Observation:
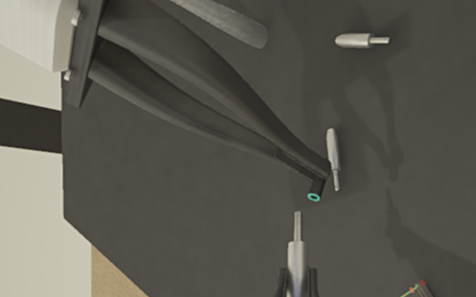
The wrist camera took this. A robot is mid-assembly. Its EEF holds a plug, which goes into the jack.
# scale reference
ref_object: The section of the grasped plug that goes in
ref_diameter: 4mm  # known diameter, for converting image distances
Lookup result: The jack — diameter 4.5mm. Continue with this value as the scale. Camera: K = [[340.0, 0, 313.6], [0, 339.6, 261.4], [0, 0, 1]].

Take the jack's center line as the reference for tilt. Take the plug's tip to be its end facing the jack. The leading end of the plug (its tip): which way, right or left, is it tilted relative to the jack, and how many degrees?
Left, 16.1°
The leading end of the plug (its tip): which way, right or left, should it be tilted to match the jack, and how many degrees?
Right, 16.1°
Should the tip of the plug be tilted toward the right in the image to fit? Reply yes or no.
yes
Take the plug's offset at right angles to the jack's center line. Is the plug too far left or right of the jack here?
left
